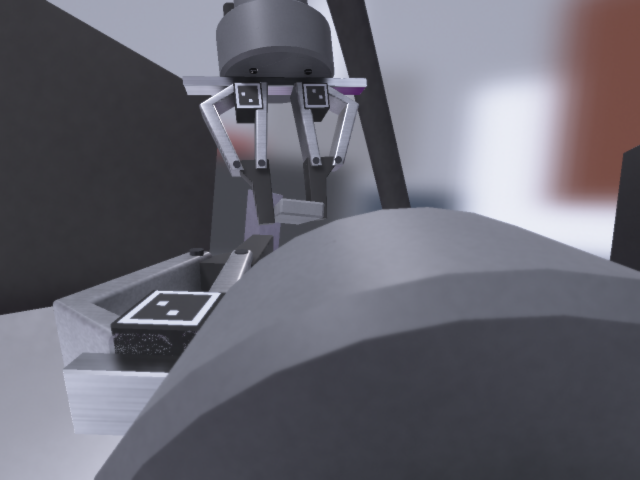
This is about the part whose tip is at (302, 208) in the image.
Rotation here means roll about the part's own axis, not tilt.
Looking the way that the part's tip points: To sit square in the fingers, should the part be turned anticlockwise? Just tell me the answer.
no
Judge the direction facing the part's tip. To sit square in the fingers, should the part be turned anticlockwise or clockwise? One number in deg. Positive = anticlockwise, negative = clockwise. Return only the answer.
10
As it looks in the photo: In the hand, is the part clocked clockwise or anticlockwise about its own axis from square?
clockwise
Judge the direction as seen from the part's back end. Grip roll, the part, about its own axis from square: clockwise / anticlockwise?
anticlockwise
